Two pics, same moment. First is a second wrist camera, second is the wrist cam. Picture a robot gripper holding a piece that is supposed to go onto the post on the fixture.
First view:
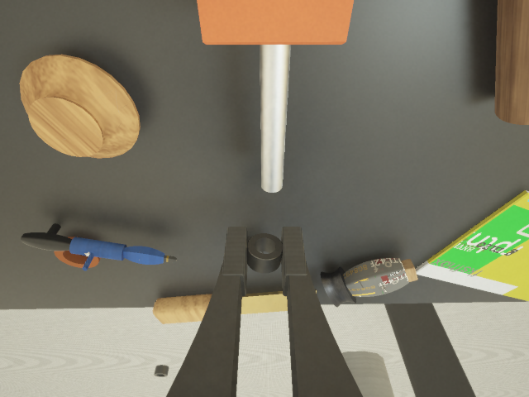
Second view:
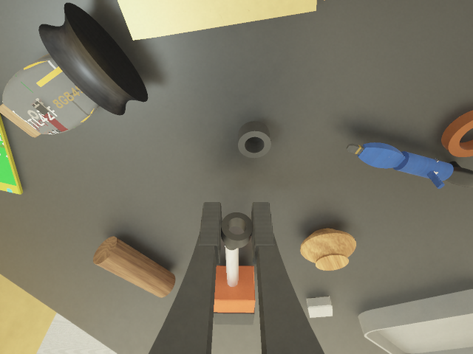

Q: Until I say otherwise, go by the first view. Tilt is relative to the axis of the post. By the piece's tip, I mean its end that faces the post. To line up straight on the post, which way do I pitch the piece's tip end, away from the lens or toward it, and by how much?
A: Toward the lens, 6°

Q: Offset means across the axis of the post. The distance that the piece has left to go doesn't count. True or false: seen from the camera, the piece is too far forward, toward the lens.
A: True

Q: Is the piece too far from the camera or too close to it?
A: Too close to the camera, by 9.9 mm.

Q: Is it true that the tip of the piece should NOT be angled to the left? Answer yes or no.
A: no

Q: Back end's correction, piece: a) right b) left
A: a

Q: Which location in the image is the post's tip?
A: (271, 185)

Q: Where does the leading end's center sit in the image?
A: (265, 245)

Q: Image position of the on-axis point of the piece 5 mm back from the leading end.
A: (264, 253)

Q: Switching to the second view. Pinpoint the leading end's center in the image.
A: (235, 234)

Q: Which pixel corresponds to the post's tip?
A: (231, 244)

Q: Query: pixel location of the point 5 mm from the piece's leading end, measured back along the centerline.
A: (236, 229)

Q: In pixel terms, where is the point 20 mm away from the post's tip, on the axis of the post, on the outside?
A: (231, 225)

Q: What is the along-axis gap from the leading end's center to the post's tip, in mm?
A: 25.8 mm

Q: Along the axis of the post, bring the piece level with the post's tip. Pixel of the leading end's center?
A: (235, 258)

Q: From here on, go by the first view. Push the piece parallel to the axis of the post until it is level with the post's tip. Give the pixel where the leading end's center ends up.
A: (265, 202)

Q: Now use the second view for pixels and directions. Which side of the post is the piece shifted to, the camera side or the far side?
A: The camera side, 9.9 mm.

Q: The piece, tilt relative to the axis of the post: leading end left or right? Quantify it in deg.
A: left, 4 degrees

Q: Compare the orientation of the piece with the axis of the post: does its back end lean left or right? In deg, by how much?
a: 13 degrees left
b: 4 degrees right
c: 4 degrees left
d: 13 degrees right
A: b
